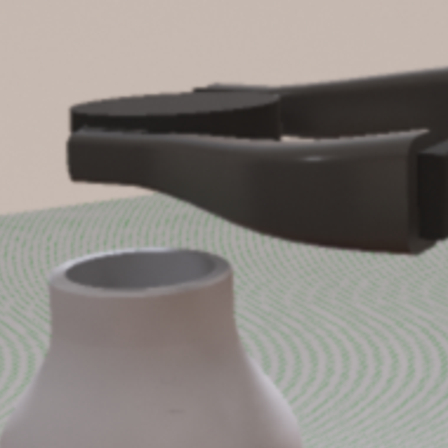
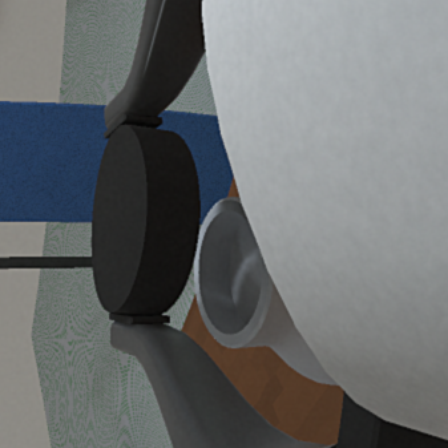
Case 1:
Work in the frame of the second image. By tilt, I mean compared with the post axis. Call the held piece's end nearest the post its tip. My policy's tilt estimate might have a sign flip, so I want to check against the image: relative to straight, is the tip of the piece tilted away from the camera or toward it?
The tip is tilted toward the camera.
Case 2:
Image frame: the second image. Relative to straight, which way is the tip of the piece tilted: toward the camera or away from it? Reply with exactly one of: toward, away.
toward
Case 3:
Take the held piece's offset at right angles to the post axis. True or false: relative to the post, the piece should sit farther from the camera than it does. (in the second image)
True
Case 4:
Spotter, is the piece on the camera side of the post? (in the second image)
Yes
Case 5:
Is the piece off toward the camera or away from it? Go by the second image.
toward
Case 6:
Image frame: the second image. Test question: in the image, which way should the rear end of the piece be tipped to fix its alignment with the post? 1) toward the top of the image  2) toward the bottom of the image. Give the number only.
2
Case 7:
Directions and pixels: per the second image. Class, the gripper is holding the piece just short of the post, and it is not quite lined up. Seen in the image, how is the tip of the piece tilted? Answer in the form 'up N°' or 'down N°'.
down 4.4°
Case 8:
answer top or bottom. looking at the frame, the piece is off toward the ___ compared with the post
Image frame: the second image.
top
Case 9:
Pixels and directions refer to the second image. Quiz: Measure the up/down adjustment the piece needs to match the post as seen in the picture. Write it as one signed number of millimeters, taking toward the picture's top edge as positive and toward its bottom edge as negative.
-13 mm
